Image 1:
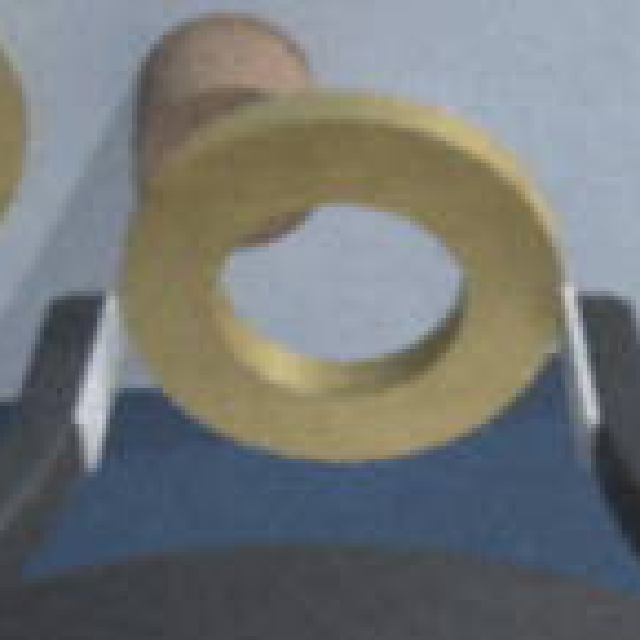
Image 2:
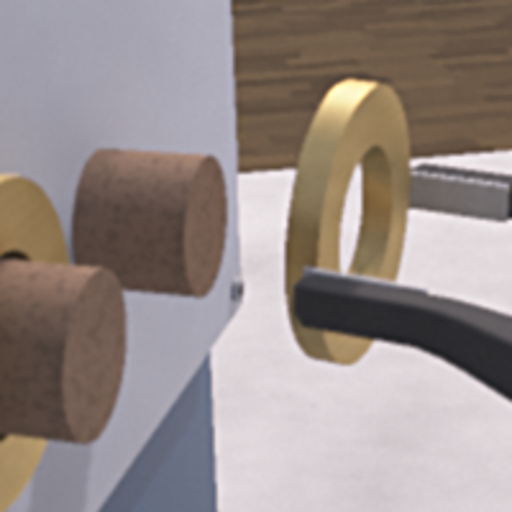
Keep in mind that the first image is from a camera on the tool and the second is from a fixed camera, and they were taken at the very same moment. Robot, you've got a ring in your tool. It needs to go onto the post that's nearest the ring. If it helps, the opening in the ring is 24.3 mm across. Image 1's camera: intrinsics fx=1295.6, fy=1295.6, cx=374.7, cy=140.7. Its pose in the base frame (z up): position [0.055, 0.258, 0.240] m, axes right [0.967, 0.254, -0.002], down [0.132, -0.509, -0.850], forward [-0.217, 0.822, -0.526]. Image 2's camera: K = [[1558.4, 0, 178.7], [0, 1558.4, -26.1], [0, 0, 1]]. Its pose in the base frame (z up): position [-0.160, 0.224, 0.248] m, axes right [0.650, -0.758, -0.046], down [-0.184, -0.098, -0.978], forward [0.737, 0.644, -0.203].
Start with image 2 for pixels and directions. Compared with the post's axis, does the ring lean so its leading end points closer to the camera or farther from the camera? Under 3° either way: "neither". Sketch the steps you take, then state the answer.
If it were straight, the ring would be seen about 77° from end-on
It's seen about 71° from end-on
Its back end leans 77 - 71 = 6° closer to the camera, so its leading end points farther from the camera
Answer: Farther
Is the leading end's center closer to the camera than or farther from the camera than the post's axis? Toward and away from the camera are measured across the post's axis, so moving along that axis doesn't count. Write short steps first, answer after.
Image 2: leading end at [335, 219], post at [206, 226]
Image 1: leading end at [341, 271], post at [231, 172]
Let g be the gap along the axis, d the offset away from image 2's camera, and s the offset downward in image 2
s ≈ -2.6 mm
In image 2 it looks 19.7 mm out along the axis: 0.95 g + 0.3 d = 19.7
In image 1 it looks 10.4 mm across the axis (right is positive): 0.93 d - 0.36 s = 10.4
Solving: g = 17.5 mm, d = 10.2 mm
Answer: Farther
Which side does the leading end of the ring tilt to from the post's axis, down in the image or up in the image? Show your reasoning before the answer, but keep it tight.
Leading end at [335, 219]
10 mm back along its center line: [397, 228]
If it were straight, that would be at [399, 223]
The difference has a component of 5.0 px down in the image
At about 6.65 px/mm, that's 5.0 / 6.65 = 0.8 mm
Its back end leans asin(0.8 / 10) = 5° that way, so its leading end points up in the image
Answer: Up
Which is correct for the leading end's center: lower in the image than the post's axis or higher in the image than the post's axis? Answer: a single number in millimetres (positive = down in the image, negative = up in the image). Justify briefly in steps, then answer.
Leading end at [335, 219], post at [206, 226]
Gap along the axis ≈ 17.5 mm
Pushed straight on, it lands at [227, 210]
Its miss has a component of 16.7 px up in the image
Scale that way ≈ 6.53 px/mm
Offset = 16.7 / 6.53 = 2.6 mm
Answer: -2.6
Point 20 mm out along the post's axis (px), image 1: [237, 284]
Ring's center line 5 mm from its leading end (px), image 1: [340, 304]
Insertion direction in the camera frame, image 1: [-0.12, -0.52, 0.84]
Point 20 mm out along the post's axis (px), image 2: [335, 236]
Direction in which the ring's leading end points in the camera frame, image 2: [-0.90, -0.08, 0.43]
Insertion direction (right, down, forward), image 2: [-0.95, -0.02, 0.32]
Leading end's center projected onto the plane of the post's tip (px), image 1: [325, 176]
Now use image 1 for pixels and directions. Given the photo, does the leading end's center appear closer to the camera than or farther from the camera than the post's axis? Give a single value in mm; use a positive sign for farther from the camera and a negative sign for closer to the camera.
1.9
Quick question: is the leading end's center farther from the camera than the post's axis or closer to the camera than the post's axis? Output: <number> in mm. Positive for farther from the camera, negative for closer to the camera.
1.9
